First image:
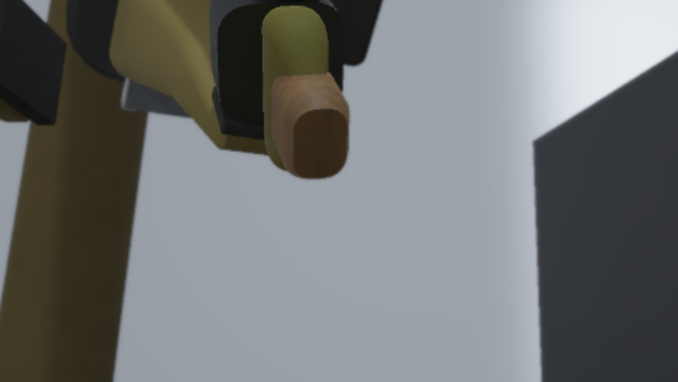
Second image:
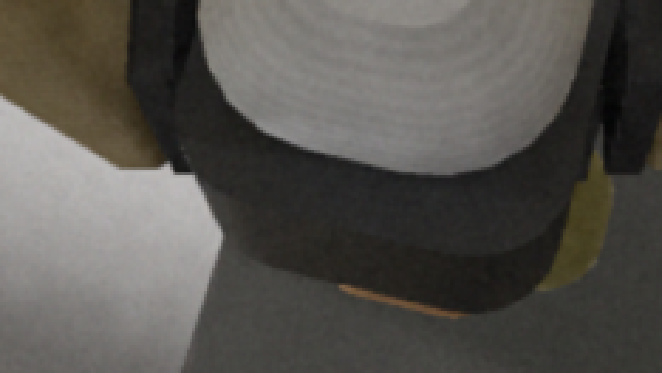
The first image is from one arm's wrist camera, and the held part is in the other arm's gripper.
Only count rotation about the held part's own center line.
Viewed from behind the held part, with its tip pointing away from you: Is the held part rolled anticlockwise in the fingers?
No
